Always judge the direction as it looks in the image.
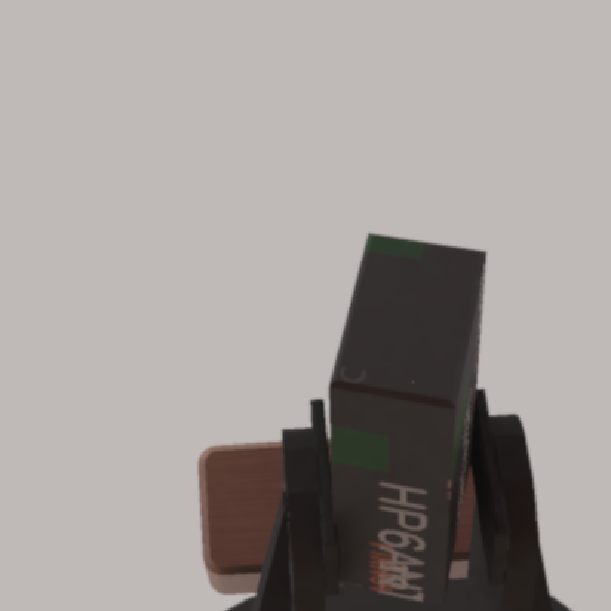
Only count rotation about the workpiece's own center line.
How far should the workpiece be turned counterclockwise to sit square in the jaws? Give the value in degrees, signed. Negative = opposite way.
17
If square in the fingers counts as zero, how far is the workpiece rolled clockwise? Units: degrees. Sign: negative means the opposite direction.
17
